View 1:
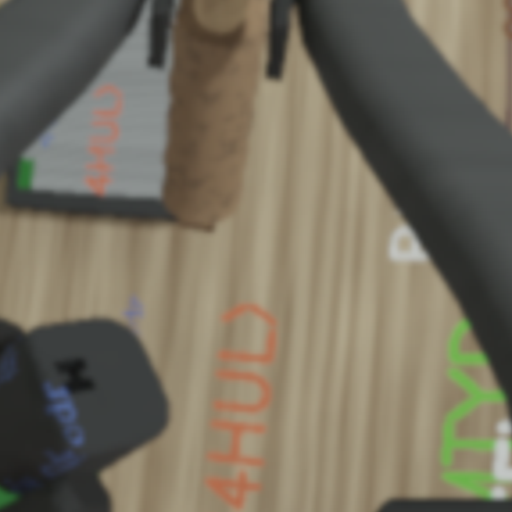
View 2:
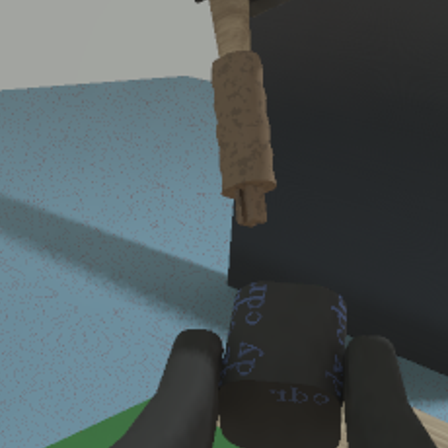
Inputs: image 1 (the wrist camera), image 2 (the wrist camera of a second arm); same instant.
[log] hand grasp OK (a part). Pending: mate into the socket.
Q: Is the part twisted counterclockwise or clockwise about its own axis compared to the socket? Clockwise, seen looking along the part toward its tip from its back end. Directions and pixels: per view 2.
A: clockwise
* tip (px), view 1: [199, 217]
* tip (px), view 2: [252, 223]
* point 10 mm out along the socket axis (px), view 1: [119, 341]
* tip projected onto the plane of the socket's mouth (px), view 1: [94, 309]
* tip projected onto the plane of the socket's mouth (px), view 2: [233, 329]

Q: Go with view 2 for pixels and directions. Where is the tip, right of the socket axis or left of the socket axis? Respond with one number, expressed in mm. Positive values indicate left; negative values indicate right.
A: 7.0

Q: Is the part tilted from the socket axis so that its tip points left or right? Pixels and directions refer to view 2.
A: right

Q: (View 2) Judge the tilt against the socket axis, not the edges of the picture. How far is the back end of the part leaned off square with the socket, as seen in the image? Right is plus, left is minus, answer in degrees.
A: -15°
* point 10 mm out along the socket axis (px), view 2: [289, 256]

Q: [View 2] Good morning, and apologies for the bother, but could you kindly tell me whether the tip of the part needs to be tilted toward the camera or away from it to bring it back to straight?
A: Toward

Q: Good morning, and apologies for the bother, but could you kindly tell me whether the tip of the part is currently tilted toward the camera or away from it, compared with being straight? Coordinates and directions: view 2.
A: Away
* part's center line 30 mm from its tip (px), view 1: [220, 24]
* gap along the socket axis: 22.9 mm

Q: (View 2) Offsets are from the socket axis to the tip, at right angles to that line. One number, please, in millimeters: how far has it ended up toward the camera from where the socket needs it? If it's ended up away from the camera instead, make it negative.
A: -7.6 mm

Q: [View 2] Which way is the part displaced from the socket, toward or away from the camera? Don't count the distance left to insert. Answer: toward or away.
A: away
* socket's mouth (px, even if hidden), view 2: [282, 307]
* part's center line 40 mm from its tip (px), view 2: [231, 26]
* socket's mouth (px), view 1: [75, 375]

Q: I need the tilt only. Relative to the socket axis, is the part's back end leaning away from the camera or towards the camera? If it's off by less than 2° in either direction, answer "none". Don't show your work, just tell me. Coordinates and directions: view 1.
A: towards

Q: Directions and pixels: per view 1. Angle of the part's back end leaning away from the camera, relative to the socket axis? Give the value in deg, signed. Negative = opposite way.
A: -21
